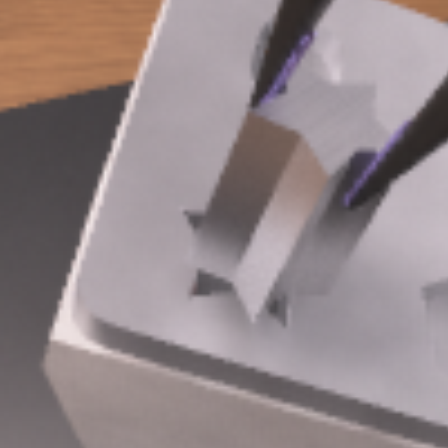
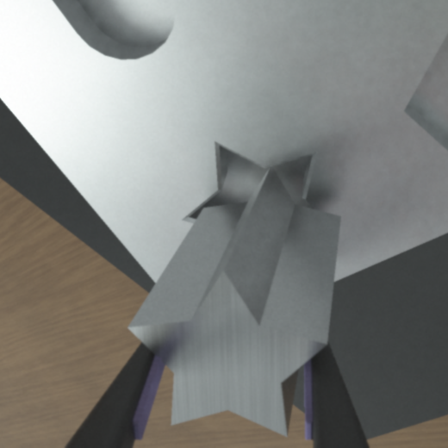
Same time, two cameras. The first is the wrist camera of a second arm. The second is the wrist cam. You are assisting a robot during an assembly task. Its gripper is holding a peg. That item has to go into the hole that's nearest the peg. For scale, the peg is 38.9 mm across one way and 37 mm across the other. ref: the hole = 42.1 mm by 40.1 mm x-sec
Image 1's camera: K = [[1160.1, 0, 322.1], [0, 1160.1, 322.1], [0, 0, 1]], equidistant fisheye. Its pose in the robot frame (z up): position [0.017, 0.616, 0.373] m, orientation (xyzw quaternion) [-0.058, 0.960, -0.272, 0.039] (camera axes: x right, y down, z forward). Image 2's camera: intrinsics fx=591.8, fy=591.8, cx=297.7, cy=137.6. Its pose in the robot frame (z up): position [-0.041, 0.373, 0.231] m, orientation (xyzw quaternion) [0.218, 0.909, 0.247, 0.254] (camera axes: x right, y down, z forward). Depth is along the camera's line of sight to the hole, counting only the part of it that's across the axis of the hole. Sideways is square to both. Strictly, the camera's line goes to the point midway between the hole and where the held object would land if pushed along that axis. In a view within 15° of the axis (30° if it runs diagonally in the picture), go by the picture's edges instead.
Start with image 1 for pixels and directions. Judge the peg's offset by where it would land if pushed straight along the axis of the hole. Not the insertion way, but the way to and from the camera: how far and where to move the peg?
5.6 mm farther from the camera
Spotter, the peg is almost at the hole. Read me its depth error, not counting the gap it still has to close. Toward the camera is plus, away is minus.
+5.6 mm
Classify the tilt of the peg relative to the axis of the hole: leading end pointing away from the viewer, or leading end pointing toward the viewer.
toward
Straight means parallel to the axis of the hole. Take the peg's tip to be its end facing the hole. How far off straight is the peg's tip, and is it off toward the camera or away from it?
8°, toward the camera
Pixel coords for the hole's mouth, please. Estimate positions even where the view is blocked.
(253, 253)
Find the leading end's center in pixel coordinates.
(257, 261)
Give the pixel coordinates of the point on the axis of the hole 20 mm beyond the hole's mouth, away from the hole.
(274, 214)
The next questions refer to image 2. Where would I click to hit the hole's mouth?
(260, 206)
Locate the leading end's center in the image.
(271, 232)
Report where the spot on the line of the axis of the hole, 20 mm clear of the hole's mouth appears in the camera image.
(253, 248)
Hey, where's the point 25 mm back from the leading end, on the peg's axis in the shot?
(255, 279)
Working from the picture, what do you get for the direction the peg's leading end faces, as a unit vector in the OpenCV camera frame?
[0.12, -0.31, 0.94]
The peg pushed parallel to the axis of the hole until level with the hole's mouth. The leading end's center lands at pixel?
(273, 221)
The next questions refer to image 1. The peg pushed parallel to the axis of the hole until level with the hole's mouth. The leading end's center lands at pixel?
(251, 271)
